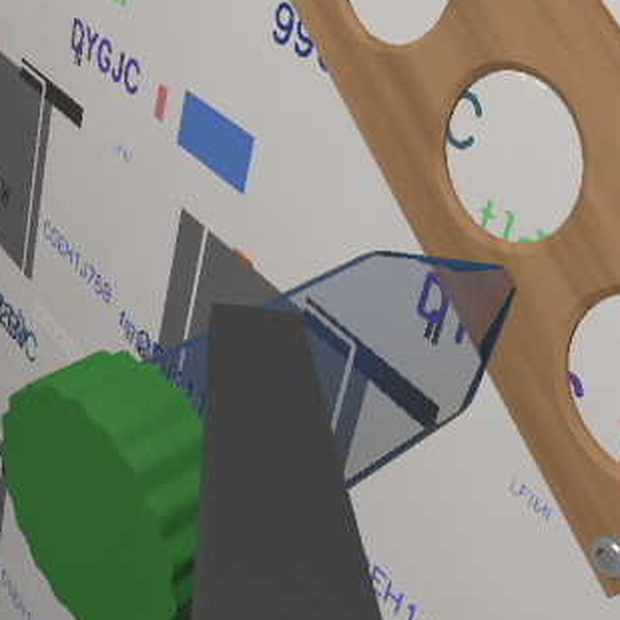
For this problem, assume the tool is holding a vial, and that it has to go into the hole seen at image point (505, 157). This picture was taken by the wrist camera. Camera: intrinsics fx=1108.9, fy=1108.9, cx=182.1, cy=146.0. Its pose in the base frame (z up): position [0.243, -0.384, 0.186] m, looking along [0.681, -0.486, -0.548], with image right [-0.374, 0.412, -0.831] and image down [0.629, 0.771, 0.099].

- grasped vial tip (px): (497, 283)
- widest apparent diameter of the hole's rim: 174 px
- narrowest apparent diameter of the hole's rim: 137 px
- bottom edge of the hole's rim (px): (525, 243)
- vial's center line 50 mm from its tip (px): (295, 398)
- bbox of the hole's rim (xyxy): [439, 70, 579, 243]
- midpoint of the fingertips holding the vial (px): (237, 424)
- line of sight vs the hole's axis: 40.8°
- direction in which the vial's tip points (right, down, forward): [0.75, -0.25, 0.61]
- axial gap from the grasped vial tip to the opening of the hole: 0.8 mm
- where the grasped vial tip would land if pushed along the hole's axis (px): (500, 283)
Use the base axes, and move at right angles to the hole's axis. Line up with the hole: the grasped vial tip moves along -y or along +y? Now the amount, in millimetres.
-y, 14.9 mm
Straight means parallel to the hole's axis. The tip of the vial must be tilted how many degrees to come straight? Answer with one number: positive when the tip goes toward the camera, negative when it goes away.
+3.8°
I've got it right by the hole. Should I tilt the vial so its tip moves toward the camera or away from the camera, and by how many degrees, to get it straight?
Tip toward the camera, 3.8°
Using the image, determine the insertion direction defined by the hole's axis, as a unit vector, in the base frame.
[0.00, 0.00, -1.00]
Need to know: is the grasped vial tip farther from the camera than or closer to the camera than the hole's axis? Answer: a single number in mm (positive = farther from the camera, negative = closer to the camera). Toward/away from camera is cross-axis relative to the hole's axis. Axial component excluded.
+7.2
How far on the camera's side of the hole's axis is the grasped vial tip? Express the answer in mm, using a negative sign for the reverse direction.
-7.2
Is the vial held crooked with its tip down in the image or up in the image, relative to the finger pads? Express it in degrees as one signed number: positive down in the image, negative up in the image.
-6.3
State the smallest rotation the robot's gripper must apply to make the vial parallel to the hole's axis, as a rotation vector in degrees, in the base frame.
[11, -1, 0]
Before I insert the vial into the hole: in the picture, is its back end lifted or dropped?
Dropped
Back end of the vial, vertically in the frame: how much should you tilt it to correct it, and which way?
10.0°, up
